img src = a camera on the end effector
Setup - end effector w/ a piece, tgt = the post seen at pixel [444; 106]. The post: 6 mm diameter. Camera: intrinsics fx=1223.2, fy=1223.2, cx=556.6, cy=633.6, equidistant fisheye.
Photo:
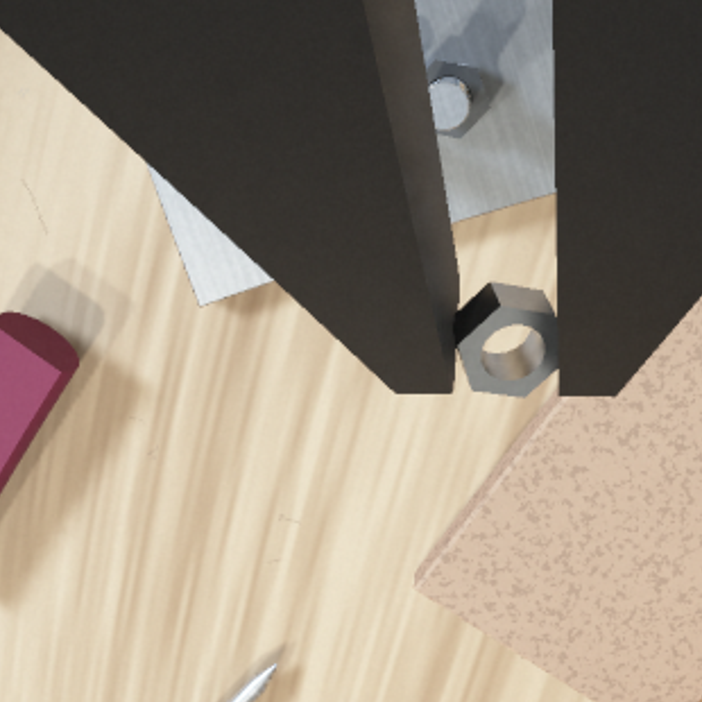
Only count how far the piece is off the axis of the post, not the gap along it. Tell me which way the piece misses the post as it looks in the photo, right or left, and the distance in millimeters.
Right, 5.8 millimeters
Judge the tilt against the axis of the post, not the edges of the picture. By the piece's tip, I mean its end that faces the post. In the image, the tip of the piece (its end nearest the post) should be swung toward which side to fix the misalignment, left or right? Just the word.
right
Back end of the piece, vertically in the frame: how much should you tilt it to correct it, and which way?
17°, up
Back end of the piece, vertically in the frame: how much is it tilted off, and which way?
17°, down
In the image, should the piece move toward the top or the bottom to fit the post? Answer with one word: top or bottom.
top
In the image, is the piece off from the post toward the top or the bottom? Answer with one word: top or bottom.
bottom
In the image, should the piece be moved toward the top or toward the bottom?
Top
